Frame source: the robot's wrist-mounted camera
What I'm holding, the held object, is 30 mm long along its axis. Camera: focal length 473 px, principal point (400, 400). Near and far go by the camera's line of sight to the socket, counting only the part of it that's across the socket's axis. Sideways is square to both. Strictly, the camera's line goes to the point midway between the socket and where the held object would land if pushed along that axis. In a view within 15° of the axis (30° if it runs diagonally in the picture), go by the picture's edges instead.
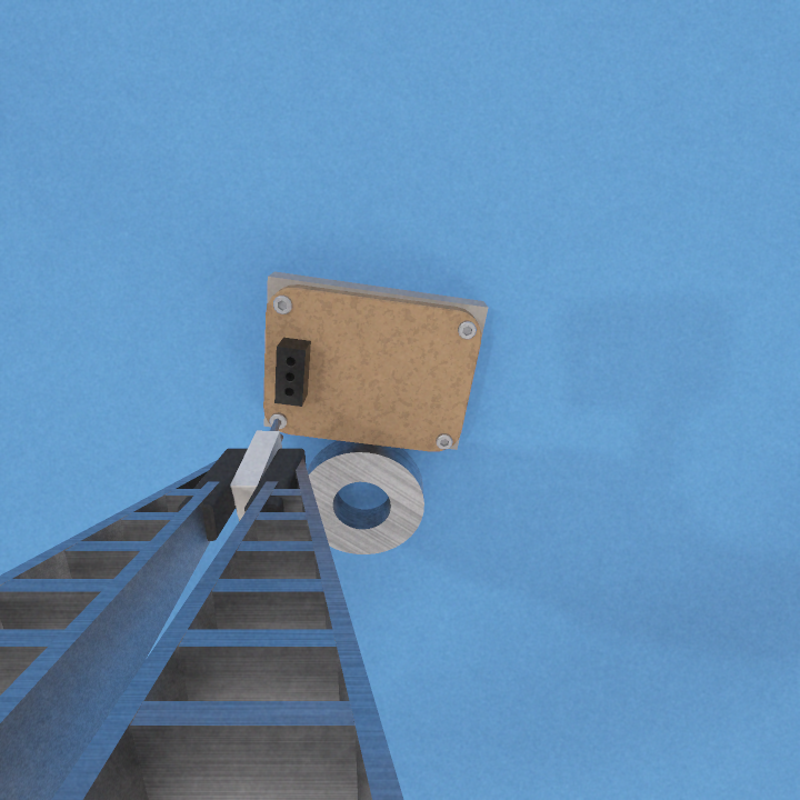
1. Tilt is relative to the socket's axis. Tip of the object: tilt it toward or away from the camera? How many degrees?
Away, 6°
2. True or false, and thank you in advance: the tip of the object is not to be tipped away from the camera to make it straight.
False
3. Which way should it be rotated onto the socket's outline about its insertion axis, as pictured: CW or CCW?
CW
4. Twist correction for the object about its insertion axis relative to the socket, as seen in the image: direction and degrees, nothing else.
clockwise 8°
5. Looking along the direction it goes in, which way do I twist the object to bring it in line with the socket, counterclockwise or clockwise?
Twist it 8° clockwise.
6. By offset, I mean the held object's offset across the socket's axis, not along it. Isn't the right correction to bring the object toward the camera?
Yes
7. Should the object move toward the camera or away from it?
toward
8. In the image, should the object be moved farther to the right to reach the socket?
No
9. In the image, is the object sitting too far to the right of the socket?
Yes
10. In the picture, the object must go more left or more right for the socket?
More left
